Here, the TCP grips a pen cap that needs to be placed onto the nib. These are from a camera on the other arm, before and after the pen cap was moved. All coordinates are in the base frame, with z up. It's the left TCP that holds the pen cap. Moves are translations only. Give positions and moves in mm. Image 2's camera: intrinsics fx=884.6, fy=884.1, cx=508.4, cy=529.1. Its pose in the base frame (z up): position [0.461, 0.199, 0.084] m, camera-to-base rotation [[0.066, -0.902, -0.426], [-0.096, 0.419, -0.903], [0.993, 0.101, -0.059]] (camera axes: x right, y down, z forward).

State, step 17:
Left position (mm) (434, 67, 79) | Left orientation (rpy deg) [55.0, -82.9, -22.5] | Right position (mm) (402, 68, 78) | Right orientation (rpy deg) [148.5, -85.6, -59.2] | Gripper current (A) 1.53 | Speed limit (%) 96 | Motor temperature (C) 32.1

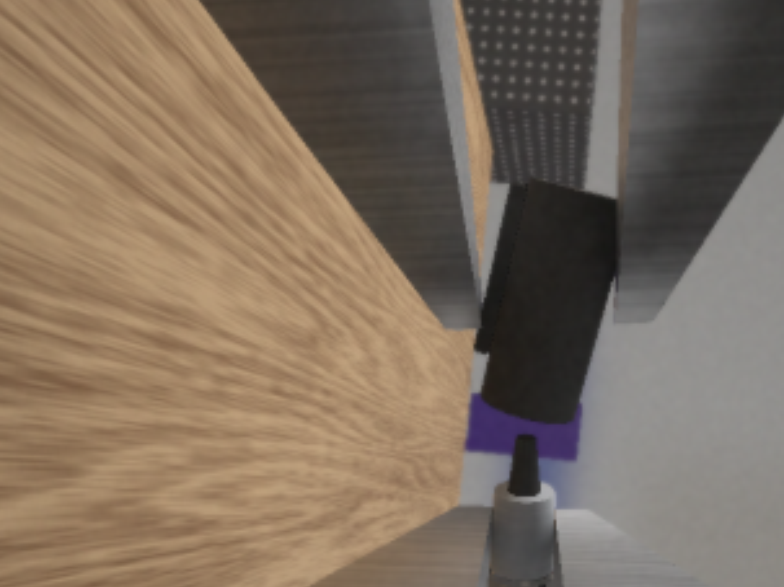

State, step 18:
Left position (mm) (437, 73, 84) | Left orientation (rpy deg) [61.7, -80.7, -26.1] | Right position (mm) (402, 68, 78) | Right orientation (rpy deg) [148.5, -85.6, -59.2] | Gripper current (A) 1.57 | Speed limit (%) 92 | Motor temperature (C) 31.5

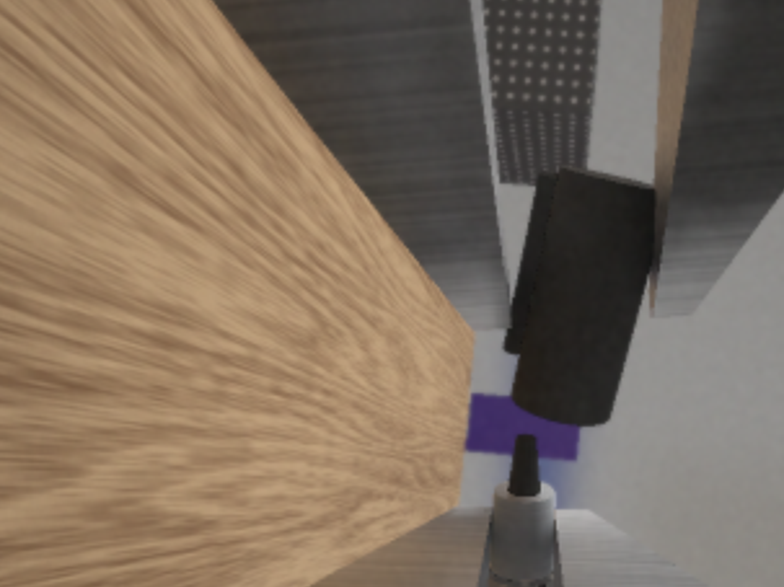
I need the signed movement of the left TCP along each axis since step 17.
(3, 6, 5)

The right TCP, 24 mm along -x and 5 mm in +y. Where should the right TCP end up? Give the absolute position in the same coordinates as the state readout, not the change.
(378, 73, 78)

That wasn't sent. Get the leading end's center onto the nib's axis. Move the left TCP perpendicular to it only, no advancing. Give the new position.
(437, 71, 79)
